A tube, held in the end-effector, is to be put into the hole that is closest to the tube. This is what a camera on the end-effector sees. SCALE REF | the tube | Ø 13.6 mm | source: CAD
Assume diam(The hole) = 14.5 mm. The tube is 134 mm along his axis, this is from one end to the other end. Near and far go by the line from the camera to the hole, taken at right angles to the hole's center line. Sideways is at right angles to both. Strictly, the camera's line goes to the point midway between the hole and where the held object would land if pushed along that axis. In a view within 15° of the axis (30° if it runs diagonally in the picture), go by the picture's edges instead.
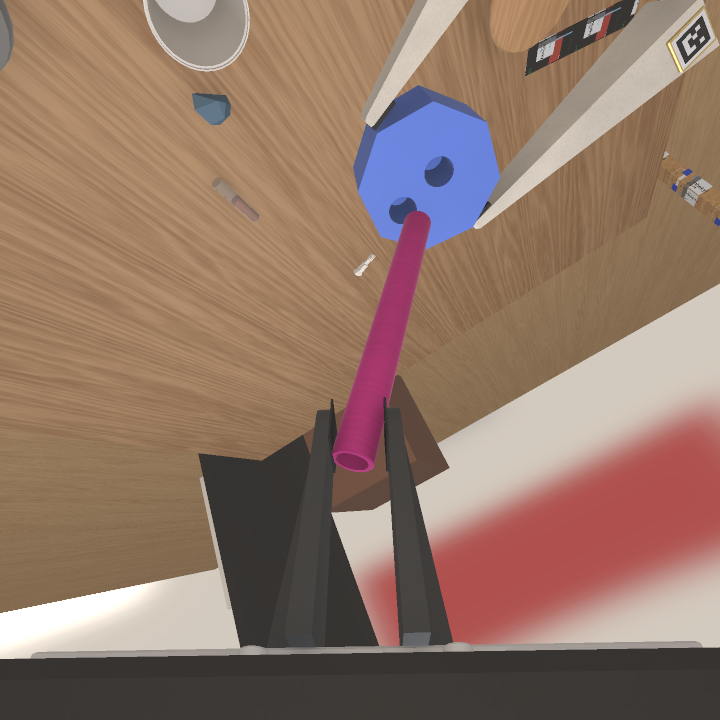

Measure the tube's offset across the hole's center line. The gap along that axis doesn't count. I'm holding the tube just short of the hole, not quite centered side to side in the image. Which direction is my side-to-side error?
Rightward.
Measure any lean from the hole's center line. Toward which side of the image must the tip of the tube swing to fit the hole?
Left
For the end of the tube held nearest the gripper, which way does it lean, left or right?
left
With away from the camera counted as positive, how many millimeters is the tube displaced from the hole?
5.3 mm
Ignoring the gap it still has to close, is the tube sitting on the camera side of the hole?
No
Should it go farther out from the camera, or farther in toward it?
Farther in toward the camera, 5.3 mm.
